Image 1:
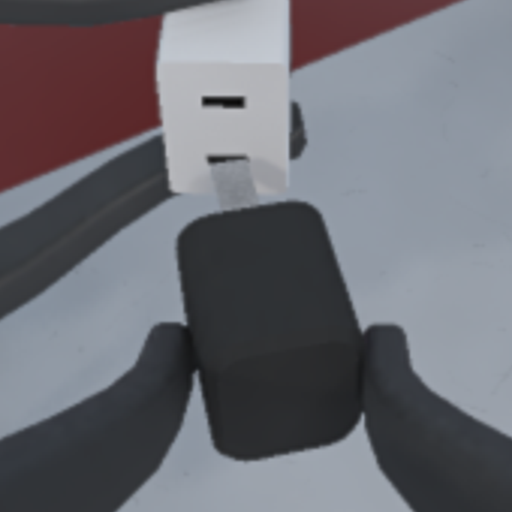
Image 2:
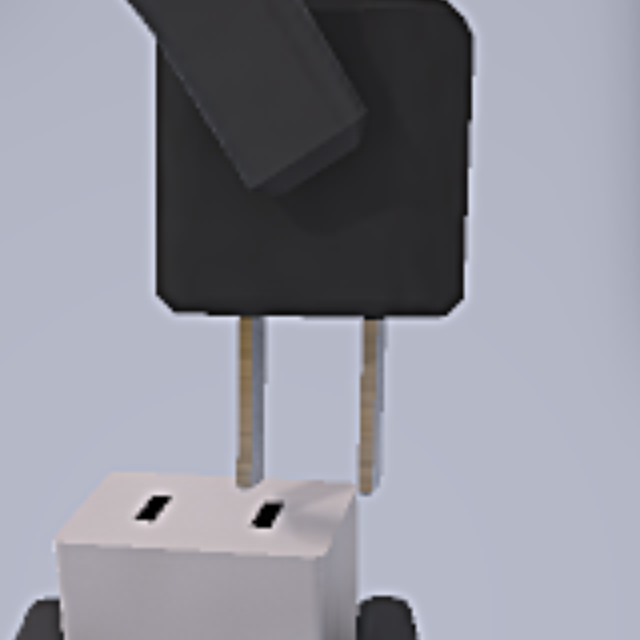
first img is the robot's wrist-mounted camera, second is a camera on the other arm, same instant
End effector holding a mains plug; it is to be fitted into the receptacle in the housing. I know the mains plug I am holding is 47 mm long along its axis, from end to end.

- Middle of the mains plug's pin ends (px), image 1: (230,190)
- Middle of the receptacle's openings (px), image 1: (225,131)
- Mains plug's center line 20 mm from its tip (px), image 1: (253,273)
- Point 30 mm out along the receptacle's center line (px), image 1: (214,262)
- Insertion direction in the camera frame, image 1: [0.00, -0.76, 0.65]
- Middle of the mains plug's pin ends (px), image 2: (309,489)
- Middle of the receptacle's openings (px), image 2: (209,511)
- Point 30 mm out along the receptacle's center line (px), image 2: (194,228)
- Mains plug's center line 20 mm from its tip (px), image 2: (313,294)
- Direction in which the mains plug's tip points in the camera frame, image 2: [-0.01, 0.98, 0.22]
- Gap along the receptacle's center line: 3 mm
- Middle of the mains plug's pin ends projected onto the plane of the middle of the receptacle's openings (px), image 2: (309,514)
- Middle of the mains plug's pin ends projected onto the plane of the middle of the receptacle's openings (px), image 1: (231,179)

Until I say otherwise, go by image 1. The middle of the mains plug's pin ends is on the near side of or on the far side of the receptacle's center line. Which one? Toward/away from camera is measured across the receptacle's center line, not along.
Far side

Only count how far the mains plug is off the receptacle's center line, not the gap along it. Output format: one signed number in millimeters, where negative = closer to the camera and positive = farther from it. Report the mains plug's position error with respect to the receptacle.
11

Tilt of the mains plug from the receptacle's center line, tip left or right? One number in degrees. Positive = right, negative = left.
-14

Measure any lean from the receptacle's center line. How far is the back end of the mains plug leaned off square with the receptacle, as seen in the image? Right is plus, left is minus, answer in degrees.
14°

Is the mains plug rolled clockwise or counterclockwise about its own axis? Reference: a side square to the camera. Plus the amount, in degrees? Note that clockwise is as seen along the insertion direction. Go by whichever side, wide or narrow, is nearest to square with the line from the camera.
Clockwise, 8°

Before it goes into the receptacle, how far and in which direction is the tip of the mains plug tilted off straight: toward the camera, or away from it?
2° away from the camera

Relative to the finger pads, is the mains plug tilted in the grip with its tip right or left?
Left

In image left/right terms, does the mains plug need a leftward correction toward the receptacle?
Yes

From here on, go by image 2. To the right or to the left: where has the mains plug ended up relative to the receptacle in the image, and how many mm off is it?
To the right, 11 mm

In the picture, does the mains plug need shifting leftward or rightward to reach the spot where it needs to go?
It needs shifting leftward.

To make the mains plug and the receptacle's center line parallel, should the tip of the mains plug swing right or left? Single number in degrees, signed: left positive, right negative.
-3

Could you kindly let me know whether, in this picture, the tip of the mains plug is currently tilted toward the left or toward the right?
The tip is tilted toward the left.
